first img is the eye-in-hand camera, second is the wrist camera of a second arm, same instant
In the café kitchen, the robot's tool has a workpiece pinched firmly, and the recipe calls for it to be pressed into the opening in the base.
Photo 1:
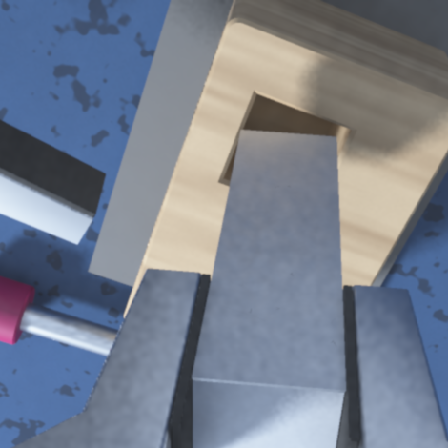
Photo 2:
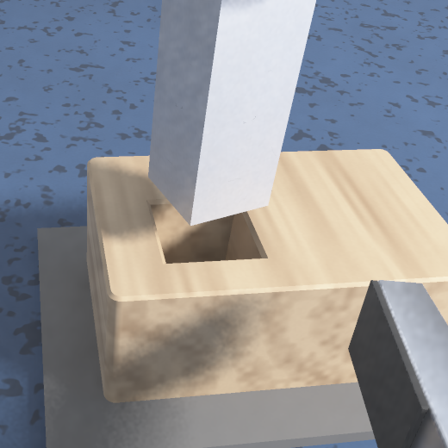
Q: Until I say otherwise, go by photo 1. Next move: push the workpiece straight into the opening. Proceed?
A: Not yet. Turn the workpiece 18 degrees clockwise, as seen from its back end. Then guide it straight in.
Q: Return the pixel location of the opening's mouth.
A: (285, 156)
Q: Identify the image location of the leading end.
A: (285, 175)
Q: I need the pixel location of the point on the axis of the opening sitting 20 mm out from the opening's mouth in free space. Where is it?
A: (281, 207)
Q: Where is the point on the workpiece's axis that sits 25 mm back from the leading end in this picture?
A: (279, 248)
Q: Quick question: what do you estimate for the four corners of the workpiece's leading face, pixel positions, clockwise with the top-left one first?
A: (240, 129), (336, 136), (327, 219), (237, 212)
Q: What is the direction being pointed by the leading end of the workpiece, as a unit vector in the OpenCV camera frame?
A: [0.06, -0.57, 0.82]
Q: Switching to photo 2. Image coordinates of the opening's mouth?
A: (204, 227)
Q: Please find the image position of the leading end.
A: (206, 191)
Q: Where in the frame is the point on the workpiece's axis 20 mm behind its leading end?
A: (220, 99)
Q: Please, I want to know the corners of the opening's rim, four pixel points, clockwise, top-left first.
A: (150, 201), (237, 198), (263, 255), (166, 260)
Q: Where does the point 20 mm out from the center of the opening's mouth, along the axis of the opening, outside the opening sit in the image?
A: (217, 144)
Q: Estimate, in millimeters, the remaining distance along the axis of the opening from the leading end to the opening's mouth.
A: 9 mm
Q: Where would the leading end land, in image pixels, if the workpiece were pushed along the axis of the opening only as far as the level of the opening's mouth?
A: (201, 227)
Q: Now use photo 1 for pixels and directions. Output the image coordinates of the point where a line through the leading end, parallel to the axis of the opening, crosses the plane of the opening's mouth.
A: (287, 154)
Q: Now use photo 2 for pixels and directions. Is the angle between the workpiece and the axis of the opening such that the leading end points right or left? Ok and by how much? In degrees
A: 0 degrees
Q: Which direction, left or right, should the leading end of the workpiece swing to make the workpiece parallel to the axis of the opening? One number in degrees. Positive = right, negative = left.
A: 0
